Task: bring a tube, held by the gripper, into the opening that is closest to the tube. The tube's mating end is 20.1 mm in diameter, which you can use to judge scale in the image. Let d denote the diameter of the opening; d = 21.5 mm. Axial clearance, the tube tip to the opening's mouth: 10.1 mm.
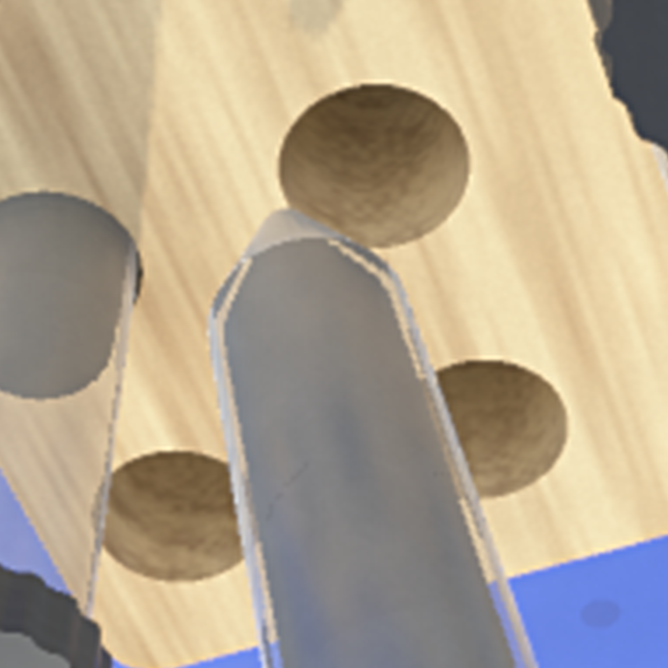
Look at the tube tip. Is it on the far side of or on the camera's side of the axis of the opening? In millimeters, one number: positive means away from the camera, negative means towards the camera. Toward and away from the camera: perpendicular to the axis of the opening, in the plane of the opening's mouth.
1.0

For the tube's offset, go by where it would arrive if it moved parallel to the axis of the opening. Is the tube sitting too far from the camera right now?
Yes

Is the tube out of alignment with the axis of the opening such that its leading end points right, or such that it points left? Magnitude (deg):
left, 8°

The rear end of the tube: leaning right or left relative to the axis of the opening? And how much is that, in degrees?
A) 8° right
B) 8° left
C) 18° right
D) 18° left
A

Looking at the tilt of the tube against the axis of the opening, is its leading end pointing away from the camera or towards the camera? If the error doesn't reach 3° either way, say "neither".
neither

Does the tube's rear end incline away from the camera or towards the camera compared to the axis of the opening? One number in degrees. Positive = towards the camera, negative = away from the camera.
1

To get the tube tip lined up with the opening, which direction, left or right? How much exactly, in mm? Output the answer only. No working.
right, 10.1 mm

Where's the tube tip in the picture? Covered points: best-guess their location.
(284, 228)

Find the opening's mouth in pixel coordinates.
(374, 168)

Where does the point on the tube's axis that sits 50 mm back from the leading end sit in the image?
(366, 546)

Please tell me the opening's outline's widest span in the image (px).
192 px

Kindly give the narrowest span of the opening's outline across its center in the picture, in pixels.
164 px

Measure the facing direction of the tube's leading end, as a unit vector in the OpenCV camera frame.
[-0.14, -0.45, 0.89]

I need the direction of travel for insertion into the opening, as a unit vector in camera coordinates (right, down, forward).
[0.00, -0.47, 0.88]

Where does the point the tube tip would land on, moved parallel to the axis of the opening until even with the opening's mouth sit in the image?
(284, 179)
